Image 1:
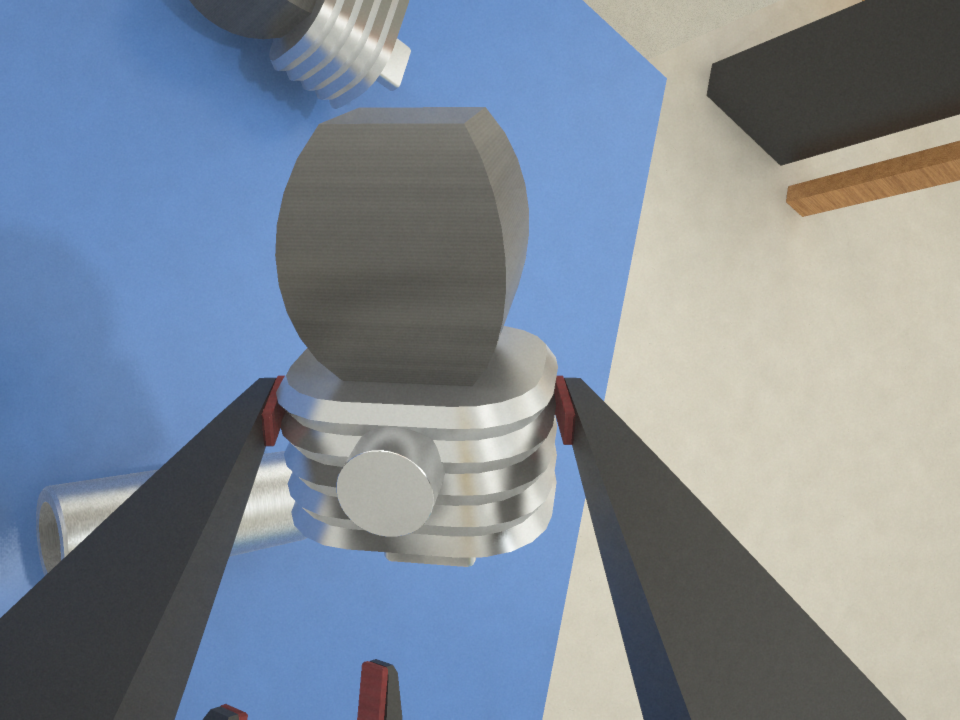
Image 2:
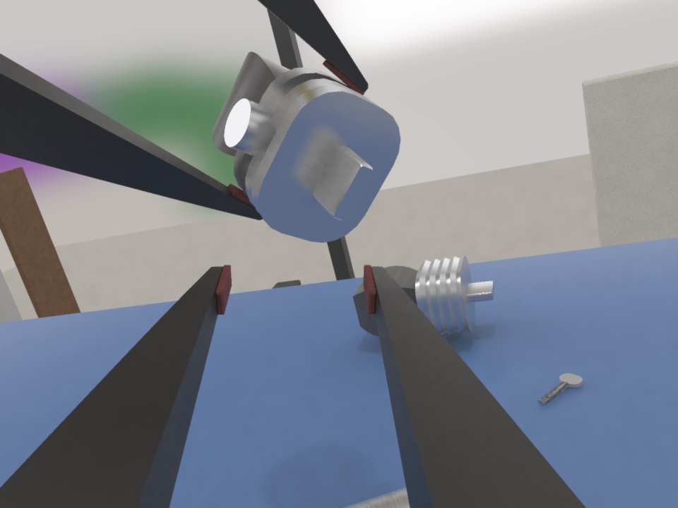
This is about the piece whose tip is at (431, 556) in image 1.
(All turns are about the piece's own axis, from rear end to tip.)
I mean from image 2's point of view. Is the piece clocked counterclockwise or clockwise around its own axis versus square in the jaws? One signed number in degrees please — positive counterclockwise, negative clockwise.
11
